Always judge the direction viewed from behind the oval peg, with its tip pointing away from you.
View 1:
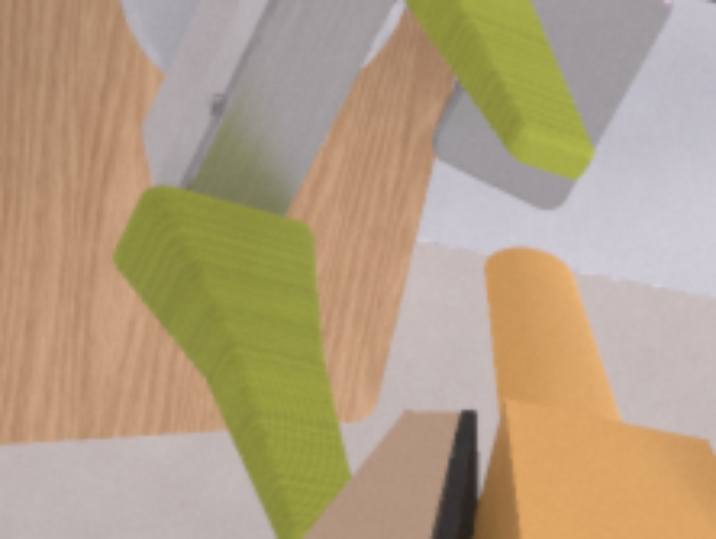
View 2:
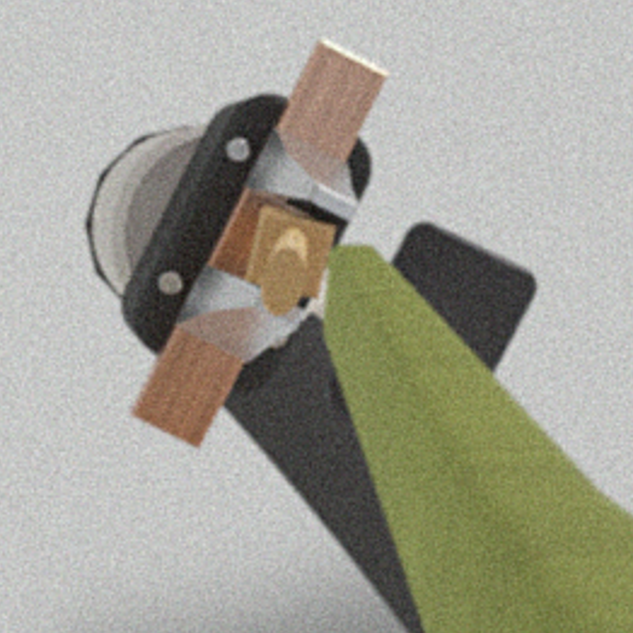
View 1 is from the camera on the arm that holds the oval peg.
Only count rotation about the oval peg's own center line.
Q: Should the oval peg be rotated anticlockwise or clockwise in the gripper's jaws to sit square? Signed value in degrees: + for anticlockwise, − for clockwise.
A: 13.1
